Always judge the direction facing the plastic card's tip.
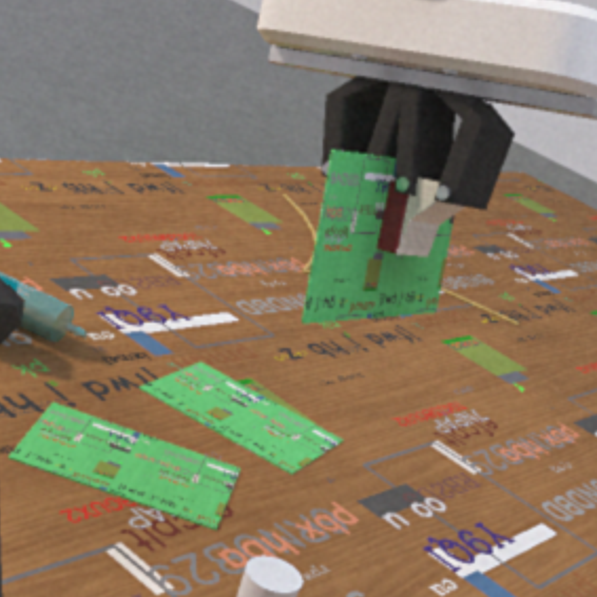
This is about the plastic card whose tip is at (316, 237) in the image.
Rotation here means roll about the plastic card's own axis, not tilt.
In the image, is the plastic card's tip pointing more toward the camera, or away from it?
Toward
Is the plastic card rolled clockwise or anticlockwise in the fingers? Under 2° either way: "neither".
neither
